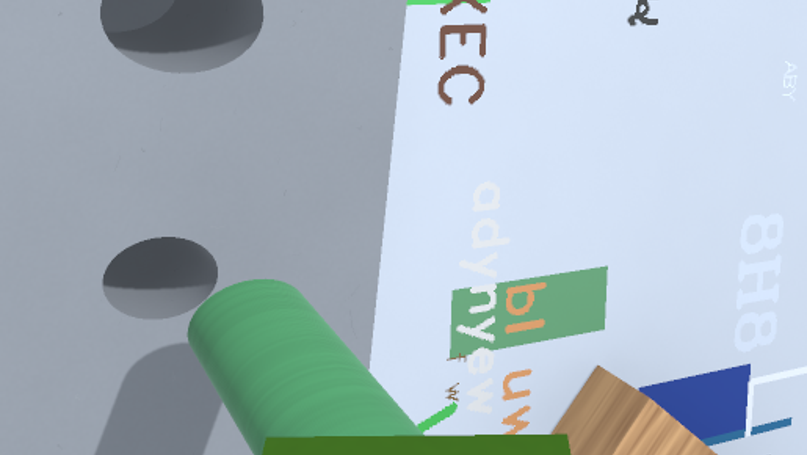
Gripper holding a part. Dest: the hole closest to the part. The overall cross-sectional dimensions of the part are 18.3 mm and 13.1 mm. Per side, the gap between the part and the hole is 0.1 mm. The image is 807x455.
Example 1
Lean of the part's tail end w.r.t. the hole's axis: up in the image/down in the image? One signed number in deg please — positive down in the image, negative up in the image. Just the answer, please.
2
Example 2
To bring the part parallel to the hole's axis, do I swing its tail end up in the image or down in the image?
up
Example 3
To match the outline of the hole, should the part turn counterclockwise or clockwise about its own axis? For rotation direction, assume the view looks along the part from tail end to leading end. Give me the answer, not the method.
clockwise
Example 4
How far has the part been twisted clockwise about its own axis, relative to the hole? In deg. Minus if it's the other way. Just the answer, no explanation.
-11
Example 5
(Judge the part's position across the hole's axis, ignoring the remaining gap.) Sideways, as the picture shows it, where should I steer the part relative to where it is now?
Further left
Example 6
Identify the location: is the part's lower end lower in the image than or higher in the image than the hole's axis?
lower
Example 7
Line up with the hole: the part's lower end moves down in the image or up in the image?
up
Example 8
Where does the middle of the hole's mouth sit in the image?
[161, 278]
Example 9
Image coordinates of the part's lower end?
[248, 322]
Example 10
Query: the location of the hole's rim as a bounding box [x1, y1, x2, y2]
[102, 237, 217, 319]
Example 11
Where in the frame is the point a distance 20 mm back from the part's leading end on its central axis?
[291, 381]
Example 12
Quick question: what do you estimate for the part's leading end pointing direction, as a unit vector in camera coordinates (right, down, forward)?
[-0.41, -0.16, 0.90]
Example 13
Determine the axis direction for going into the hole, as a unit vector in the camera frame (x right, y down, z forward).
[-0.46, -0.12, 0.88]
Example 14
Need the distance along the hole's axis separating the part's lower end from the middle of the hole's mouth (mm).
18
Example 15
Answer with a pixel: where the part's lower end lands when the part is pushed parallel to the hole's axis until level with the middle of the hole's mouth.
[210, 283]
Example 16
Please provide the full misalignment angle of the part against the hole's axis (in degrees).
4
